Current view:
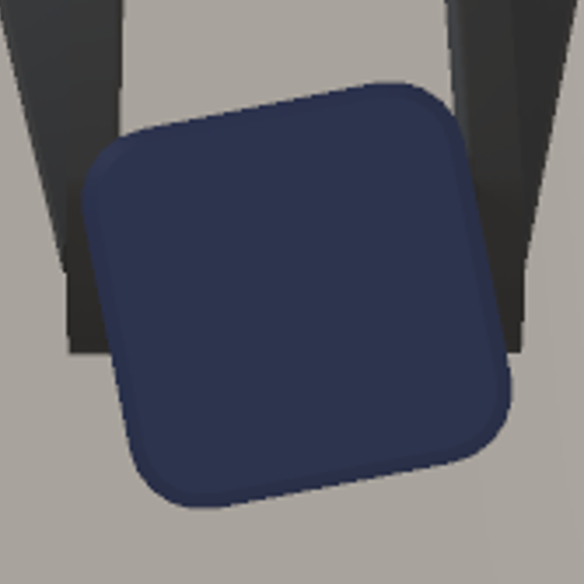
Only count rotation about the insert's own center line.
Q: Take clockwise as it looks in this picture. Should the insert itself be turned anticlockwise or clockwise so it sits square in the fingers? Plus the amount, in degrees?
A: clockwise, 10.9°
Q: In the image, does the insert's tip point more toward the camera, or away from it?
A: toward
